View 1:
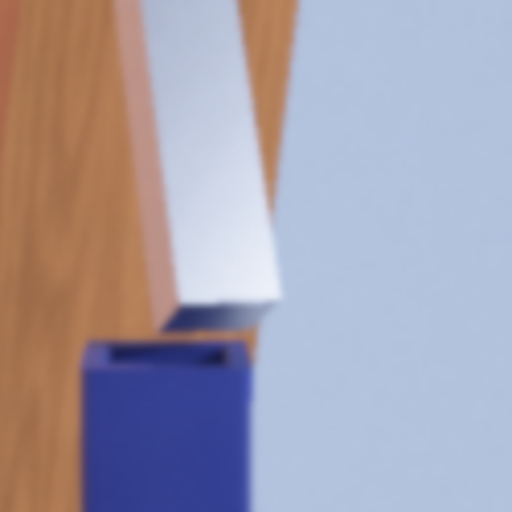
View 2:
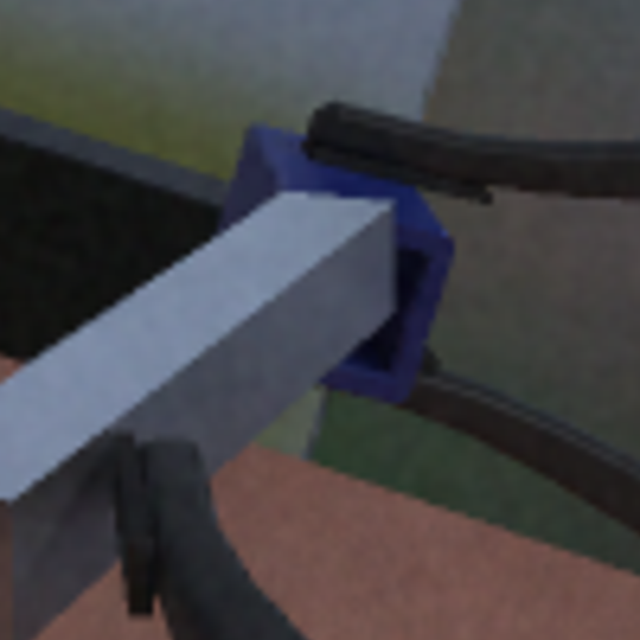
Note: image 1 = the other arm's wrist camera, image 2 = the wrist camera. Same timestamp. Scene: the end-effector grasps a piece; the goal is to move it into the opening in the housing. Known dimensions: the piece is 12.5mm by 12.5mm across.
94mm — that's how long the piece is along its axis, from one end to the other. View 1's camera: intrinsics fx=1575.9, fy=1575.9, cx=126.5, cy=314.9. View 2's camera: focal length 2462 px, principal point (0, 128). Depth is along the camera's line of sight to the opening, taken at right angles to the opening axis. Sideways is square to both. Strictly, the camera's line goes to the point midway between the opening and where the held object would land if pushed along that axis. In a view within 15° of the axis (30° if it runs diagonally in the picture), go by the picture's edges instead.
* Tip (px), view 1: (216, 317)
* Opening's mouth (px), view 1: (166, 353)
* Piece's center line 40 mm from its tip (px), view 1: (176, 23)
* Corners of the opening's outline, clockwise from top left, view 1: (109, 343), (223, 343), (227, 364), (105, 364)
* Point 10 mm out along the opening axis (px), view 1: (166, 271)
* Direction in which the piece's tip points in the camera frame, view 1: [0.11, 0.95, -0.29]
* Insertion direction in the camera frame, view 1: [0.00, 0.99, 0.16]
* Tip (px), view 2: (338, 252)
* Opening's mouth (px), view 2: (346, 301)
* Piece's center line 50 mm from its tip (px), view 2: (162, 390)
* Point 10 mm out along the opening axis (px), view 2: (359, 328)
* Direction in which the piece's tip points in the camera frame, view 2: [0.44, -0.21, 0.87]
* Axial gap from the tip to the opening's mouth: 3.9 mm
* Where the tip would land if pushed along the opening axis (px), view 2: (333, 242)
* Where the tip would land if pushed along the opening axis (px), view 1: (216, 348)
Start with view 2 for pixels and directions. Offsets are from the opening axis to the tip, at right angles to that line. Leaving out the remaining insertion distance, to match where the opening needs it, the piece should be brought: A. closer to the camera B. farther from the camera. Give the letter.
B
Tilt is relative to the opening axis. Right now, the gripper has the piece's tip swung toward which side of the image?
Right
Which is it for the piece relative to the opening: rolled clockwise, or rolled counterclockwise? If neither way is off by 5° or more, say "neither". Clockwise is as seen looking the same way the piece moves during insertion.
Counterclockwise
